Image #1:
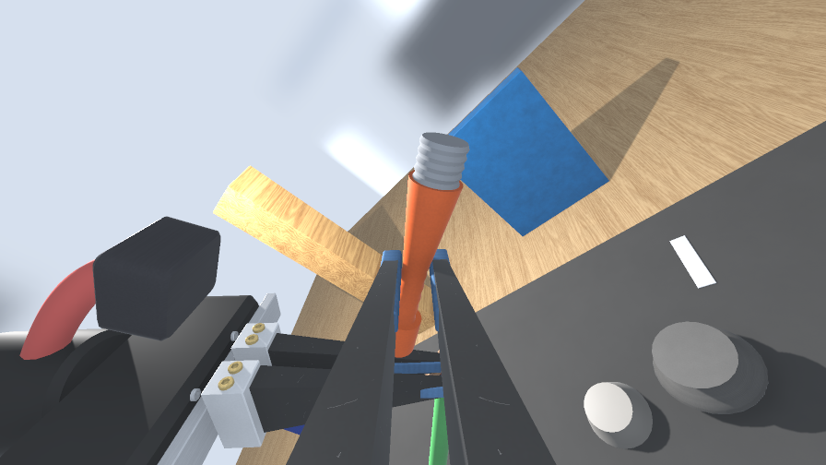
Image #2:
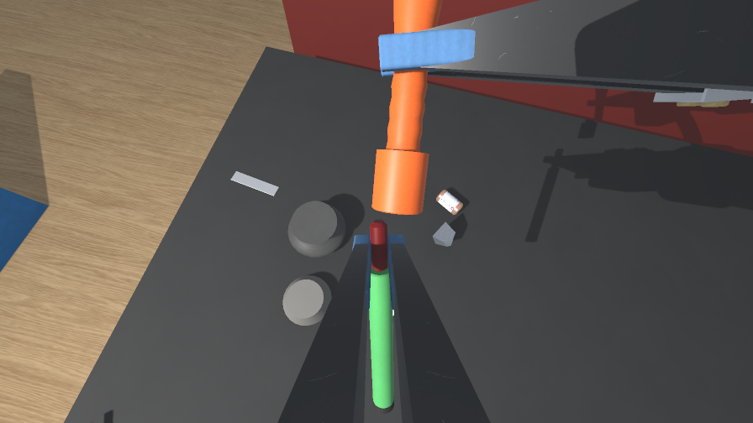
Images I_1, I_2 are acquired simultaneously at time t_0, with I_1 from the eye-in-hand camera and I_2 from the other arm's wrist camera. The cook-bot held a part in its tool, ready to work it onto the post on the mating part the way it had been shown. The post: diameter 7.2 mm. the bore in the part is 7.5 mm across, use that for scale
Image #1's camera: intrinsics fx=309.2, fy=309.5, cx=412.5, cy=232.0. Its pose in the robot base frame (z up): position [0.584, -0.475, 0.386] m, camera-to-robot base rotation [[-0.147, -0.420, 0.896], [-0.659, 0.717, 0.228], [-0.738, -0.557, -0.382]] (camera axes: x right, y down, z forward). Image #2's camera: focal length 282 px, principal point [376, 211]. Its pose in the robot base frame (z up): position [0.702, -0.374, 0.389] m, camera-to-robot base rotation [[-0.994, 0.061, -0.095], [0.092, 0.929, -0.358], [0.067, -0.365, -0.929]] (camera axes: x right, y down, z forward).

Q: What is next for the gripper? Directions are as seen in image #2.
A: Swing the part's back end 6° to the left and 8° nearer to the camera, pivoting on its leading end. Move the part 6 mm to the left and 25 mm further from the camera. Then guide it straight on.
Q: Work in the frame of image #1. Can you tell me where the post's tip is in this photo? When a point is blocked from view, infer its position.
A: [450, 354]
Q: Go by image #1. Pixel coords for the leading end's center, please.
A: [397, 343]
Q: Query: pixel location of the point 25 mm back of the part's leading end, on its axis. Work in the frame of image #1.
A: [407, 302]
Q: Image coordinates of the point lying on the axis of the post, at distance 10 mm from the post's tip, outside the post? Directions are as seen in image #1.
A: [451, 339]
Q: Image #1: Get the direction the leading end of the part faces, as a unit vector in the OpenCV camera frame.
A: [-0.18, 0.84, 0.51]
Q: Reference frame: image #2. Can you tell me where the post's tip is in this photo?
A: [378, 221]
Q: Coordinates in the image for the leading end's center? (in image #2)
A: [396, 209]
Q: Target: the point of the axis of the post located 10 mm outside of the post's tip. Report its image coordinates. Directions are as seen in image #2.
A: [377, 197]
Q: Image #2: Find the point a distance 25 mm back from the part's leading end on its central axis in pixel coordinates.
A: [405, 123]
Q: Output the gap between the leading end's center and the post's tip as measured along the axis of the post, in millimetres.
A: 13
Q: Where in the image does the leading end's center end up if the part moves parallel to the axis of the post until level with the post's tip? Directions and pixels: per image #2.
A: [397, 249]
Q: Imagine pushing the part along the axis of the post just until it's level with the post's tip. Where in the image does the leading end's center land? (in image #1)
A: [397, 364]
